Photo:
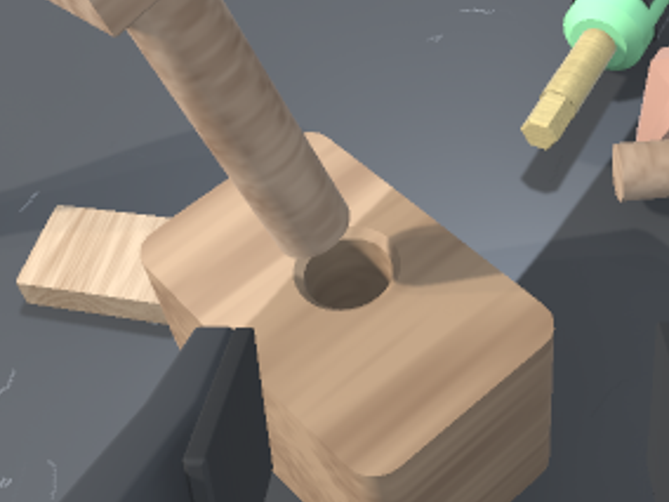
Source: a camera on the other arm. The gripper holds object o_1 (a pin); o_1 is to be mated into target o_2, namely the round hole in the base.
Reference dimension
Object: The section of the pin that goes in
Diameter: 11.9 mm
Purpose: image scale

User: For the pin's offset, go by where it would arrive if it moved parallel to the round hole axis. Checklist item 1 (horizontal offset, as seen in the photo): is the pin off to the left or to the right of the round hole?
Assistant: Left
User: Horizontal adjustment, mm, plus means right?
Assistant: 4 mm
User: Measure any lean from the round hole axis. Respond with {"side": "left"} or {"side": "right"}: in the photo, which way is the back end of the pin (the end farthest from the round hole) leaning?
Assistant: {"side": "left"}
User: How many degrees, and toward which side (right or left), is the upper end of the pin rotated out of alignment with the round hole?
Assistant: 15° to the left
